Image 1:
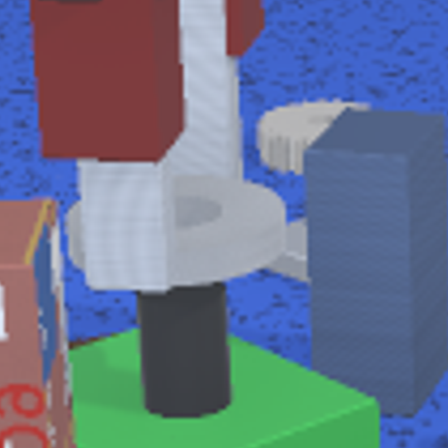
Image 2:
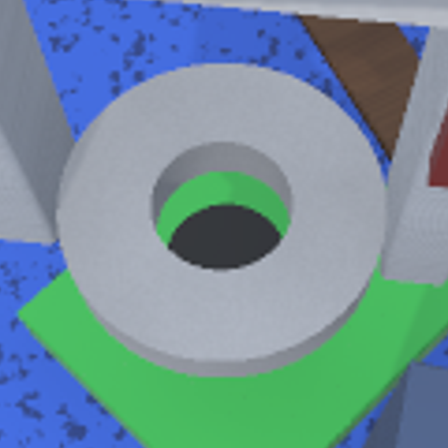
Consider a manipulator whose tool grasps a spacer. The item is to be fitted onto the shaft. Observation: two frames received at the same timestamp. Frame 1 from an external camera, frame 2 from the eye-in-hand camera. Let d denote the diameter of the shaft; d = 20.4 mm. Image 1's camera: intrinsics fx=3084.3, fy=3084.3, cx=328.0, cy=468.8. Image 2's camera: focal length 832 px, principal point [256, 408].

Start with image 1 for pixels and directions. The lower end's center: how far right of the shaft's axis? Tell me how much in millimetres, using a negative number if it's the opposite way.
-0.1

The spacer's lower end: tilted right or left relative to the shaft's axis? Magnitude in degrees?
0 degrees

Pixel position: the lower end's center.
[177, 247]

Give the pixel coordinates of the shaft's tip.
[180, 288]

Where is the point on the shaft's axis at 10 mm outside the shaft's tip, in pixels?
[178, 246]

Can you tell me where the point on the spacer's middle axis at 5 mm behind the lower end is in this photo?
[176, 225]

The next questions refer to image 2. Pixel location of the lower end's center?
[224, 230]

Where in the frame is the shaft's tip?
[226, 258]

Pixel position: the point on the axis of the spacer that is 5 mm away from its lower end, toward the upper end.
[222, 215]

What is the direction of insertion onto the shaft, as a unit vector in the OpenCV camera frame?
[0.00, 0.26, 0.97]

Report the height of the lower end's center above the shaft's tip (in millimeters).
9.8

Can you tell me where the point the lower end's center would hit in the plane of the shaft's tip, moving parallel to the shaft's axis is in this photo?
[226, 257]

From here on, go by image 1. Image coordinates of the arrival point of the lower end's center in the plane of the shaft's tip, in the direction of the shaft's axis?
[180, 288]

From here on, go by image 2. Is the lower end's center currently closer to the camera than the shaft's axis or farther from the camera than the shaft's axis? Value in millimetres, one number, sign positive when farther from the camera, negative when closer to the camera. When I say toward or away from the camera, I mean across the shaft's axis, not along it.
0.1
